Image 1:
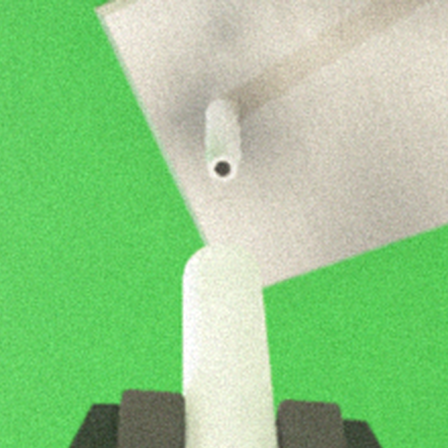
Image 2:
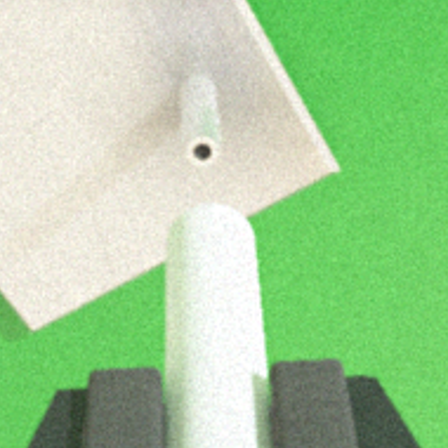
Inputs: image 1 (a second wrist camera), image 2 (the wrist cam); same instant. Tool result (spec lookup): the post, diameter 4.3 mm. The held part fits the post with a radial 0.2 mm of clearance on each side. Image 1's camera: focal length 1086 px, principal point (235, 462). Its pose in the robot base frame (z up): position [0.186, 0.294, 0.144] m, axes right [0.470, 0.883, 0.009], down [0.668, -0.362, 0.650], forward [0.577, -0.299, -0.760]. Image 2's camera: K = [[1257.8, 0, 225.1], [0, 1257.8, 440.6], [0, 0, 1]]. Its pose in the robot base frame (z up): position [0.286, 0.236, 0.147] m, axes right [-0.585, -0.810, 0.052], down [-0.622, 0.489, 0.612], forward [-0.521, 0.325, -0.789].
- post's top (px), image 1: (222, 168)
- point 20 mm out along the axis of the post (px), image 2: (210, 244)
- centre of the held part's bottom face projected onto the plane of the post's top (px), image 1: (222, 180)
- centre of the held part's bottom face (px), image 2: (209, 241)
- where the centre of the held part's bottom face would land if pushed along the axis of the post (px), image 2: (200, 138)
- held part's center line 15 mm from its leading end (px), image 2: (214, 334)

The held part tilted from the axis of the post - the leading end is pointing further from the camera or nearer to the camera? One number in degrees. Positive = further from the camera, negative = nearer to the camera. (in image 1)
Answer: 1

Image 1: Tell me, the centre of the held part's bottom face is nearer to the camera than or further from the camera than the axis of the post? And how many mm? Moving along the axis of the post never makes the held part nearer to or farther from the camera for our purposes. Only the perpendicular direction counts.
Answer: further, 1 mm
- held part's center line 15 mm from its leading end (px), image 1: (226, 355)
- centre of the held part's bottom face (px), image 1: (222, 276)
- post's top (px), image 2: (202, 152)
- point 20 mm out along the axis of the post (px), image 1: (222, 253)

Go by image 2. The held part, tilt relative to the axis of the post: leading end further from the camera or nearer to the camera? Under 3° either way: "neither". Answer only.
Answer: neither

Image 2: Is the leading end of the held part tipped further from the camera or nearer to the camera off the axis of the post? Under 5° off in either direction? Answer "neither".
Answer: neither
